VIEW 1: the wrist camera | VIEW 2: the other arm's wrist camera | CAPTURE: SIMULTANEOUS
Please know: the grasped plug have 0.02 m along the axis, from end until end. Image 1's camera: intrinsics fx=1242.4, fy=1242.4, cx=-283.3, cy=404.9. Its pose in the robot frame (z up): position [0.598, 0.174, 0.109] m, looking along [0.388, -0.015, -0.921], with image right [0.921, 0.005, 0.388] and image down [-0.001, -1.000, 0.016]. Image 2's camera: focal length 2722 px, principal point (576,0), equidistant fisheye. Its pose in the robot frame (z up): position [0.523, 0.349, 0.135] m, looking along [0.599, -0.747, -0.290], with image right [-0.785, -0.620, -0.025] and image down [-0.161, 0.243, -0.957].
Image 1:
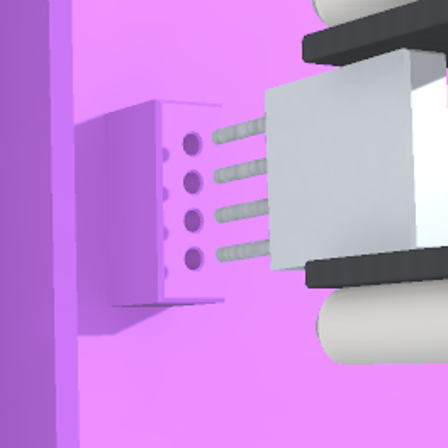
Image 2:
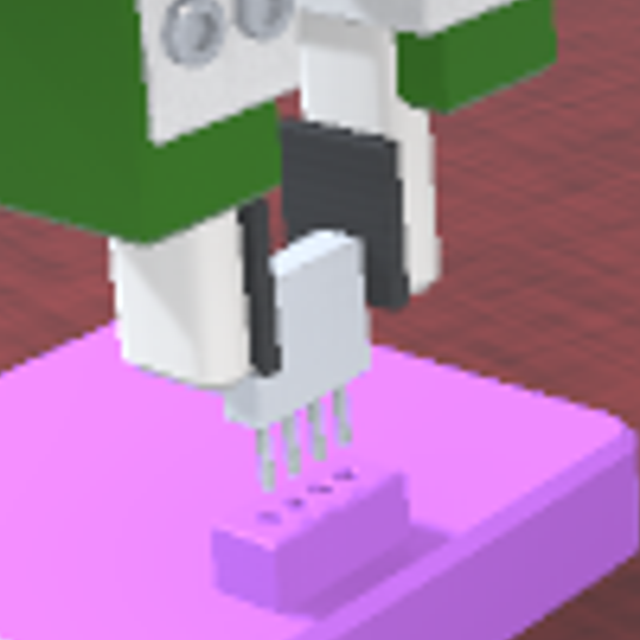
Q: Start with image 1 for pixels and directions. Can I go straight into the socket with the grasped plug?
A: Yes. It's lined up and straight, so push it straight in.
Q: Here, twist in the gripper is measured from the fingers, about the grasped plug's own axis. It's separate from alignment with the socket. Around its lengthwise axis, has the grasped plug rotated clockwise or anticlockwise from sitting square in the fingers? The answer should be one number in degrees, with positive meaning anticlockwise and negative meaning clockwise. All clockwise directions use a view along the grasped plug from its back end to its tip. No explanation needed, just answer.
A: 0.0
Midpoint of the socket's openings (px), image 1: (193,201)
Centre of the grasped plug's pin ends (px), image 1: (219,196)
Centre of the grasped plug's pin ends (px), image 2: (307,465)
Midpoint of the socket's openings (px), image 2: (309,495)
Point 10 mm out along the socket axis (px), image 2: (302,397)
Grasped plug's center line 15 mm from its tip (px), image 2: (291,316)
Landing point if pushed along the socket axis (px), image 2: (309,495)
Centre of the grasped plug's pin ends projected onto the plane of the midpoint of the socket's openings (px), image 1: (192,201)
